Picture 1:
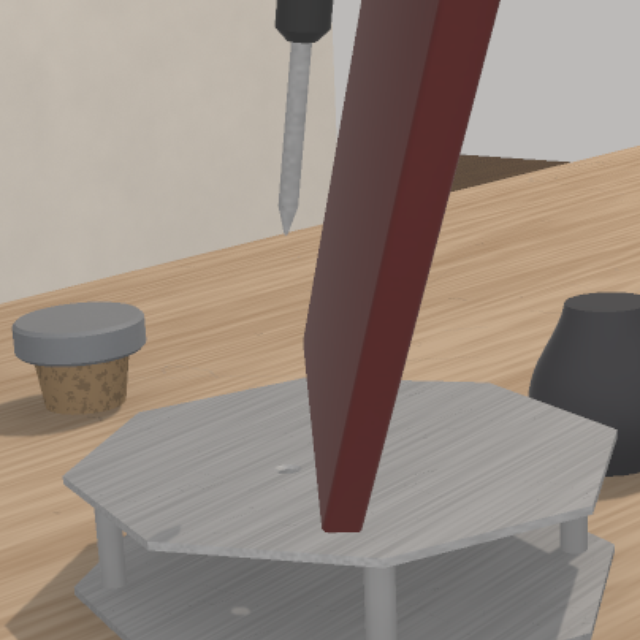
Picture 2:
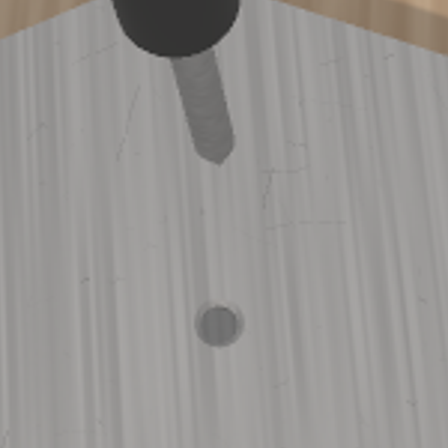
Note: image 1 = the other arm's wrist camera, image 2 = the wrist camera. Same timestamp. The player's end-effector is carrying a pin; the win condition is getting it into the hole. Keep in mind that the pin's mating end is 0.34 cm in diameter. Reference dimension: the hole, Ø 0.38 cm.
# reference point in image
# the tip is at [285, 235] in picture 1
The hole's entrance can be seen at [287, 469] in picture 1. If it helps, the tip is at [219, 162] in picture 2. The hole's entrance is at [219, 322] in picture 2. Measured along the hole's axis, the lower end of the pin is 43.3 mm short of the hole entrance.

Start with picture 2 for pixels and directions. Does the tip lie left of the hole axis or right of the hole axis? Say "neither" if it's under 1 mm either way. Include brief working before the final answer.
Tip at [219, 162], hole at [219, 322]
Gap along the axis ≈ 43.3 mm
Pushed straight in, it lands at [189, 317]
Its miss has a component of 30.2 px left
Scale that way ≈ 9.99 px/mm
Offset = 30.2 / 9.99 = 3.0 mm
Final answer: left
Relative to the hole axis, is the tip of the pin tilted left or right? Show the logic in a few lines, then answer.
Tip at [219, 162]
30 mm back along its center line: [184, 23]
If it were straight, that would be at [247, 15]
The difference has a component of 60.5 px left
At about 13.7 px/mm, that's 60.5 / 13.7 = 4.4 mm
Its rear end leans asin(4.4 / 30) = 8° that way, so its tip points right
Final answer: right
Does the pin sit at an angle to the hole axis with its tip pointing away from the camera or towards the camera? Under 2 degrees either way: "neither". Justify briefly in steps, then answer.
Tip at [219, 162]
30 mm back along its center line: [184, 23]
If it were straight, that would be at [247, 15]
The difference has a component of 18.9 px towards the camera
At about 12.53 px/mm, that's 18.9 / 12.53 = 1.5 mm
Its rear end leans asin(1.5 / 30) = 3° that way, so its tip points away from the camera
Final answer: away
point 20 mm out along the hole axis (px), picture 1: [282, 363]
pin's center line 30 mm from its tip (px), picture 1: [300, 56]
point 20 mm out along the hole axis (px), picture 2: [234, 258]
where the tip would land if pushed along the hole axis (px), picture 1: [297, 473]
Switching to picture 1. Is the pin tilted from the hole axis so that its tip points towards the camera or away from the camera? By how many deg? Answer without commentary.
away, 5 degrees
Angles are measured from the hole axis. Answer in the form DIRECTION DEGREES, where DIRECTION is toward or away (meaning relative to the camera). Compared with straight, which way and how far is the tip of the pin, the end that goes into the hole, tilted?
away 5
